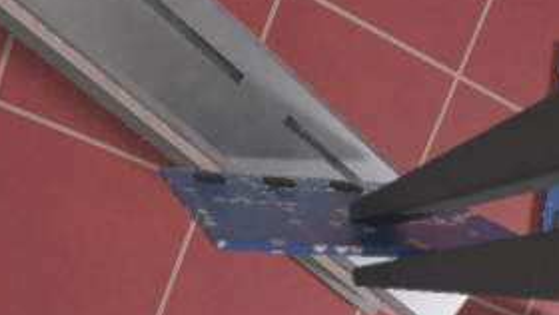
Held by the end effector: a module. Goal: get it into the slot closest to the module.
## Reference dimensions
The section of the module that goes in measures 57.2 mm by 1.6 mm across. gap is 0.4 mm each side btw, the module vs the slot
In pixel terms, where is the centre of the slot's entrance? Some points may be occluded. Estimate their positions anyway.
[379, 202]
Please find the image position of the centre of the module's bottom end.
[293, 179]
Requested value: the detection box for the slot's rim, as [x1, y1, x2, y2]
[283, 115, 463, 278]
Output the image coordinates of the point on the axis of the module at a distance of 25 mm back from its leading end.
[327, 202]
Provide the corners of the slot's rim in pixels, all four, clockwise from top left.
[289, 115], [463, 270], [457, 278], [283, 124]
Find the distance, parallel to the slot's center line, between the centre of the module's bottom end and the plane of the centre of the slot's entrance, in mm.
5 mm
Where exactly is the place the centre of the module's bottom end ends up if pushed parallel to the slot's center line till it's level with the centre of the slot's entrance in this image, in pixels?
[286, 176]
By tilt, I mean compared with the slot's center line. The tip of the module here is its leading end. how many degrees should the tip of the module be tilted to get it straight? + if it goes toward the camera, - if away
+2°
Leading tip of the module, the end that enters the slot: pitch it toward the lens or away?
Toward the lens
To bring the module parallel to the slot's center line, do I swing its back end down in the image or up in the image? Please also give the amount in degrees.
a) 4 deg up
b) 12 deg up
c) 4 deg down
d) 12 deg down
a
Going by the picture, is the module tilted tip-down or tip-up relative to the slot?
tip-up
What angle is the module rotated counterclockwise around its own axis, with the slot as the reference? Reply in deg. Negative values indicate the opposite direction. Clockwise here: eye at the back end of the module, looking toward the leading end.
34
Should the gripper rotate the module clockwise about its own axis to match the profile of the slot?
yes
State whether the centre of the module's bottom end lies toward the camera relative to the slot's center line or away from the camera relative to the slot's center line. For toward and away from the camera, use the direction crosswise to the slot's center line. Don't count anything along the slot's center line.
toward
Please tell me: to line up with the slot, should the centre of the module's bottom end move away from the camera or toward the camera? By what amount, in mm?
23 mm away
